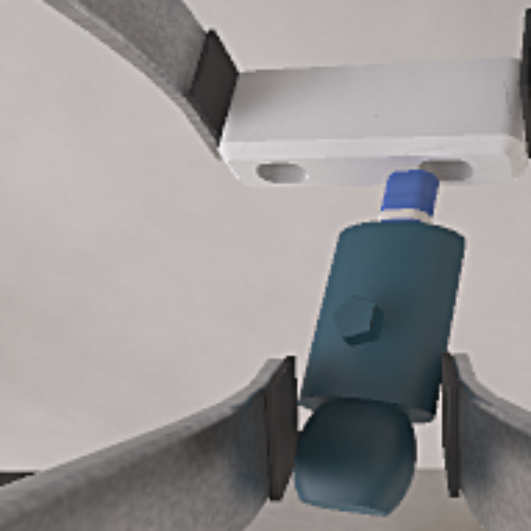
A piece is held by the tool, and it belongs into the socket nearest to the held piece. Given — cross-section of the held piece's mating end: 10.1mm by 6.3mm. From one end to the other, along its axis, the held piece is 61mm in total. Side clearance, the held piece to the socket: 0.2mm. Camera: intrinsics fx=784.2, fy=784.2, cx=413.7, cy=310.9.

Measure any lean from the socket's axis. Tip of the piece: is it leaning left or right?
Right.

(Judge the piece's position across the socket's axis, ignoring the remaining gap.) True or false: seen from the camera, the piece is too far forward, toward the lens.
False

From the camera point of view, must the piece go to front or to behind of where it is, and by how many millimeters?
To front, 2.9 mm

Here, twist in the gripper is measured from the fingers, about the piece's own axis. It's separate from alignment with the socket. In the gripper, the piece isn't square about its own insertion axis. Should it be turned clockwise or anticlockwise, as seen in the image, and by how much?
clockwise, 20.6°

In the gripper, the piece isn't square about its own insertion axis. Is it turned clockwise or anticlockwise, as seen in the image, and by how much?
anticlockwise, 20.6°

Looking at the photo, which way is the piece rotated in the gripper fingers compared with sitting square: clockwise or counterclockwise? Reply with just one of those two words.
counterclockwise

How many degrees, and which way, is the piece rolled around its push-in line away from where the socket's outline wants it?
8.9° counterclockwise.

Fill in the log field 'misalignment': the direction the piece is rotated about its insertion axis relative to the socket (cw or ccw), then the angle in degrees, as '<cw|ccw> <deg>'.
ccw 8.9

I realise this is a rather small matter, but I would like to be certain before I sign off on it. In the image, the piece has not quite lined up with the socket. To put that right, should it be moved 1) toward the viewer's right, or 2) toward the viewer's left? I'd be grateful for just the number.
1

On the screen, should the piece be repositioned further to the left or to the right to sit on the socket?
It should be repositioned further to the right.

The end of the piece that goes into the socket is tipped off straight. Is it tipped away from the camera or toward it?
toward

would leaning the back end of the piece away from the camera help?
no
